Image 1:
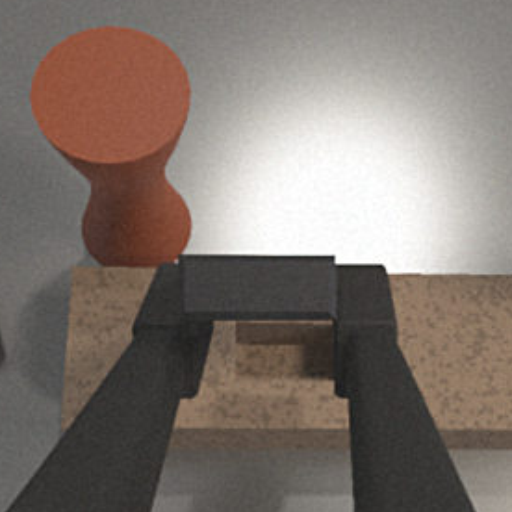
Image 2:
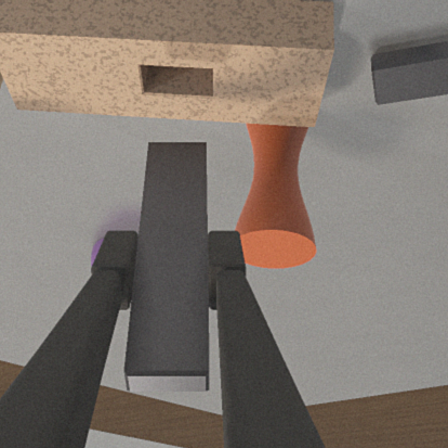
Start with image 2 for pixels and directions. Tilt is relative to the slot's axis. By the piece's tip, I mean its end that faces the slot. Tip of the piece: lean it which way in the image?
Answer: Right

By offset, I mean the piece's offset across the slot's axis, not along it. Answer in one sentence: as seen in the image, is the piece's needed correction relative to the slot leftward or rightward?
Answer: Its needed correction is leftward.

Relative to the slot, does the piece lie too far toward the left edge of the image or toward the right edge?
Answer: It lies too far toward the right edge.

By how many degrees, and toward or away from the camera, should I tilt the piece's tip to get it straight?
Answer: 20 degrees, toward the camera.

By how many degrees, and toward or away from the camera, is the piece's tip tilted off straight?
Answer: 20 degrees, away from the camera.

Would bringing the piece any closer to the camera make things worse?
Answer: No
